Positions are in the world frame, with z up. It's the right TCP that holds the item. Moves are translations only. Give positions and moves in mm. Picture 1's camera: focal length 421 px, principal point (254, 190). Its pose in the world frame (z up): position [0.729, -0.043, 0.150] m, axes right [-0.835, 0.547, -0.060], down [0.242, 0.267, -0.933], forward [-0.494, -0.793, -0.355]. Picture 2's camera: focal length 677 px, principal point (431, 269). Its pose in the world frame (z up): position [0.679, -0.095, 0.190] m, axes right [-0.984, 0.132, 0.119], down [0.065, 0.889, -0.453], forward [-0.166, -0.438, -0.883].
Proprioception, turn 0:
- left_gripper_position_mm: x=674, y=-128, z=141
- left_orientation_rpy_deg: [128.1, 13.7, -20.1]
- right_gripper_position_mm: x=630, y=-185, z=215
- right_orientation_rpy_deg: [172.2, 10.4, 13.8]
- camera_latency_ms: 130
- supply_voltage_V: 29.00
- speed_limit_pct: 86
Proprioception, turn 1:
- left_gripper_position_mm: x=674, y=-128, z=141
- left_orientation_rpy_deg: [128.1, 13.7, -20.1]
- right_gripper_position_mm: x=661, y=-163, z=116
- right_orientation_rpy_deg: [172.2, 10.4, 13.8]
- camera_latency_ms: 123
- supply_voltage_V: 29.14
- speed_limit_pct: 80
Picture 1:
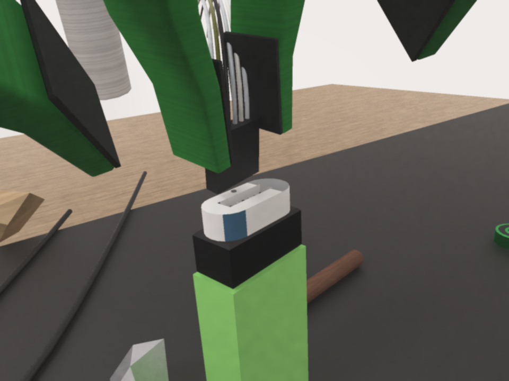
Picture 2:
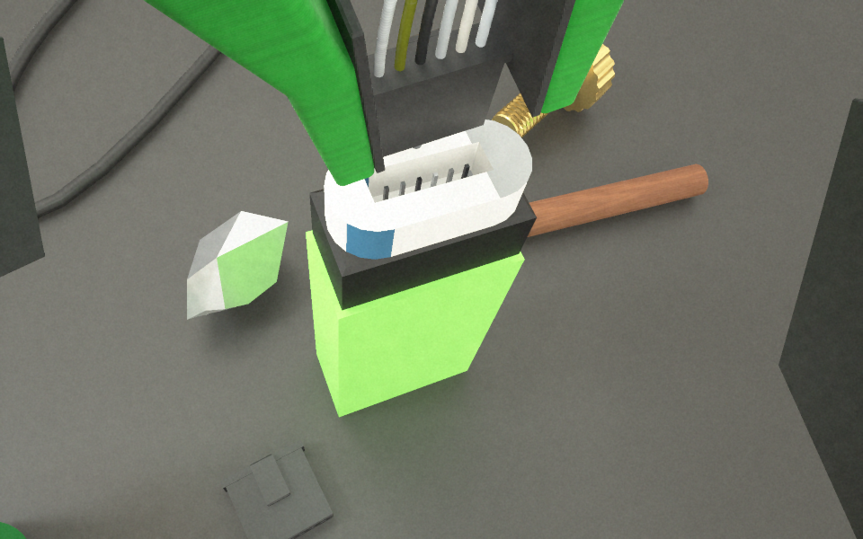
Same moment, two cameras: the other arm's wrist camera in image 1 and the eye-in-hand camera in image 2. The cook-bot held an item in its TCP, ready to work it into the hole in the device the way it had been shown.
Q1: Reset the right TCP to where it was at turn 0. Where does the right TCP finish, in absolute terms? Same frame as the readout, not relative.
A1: x=630, y=-185, z=215

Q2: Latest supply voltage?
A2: 29.14 V

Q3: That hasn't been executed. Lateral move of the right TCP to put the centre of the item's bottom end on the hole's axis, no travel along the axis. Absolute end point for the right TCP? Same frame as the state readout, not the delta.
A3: x=660, y=-158, z=116
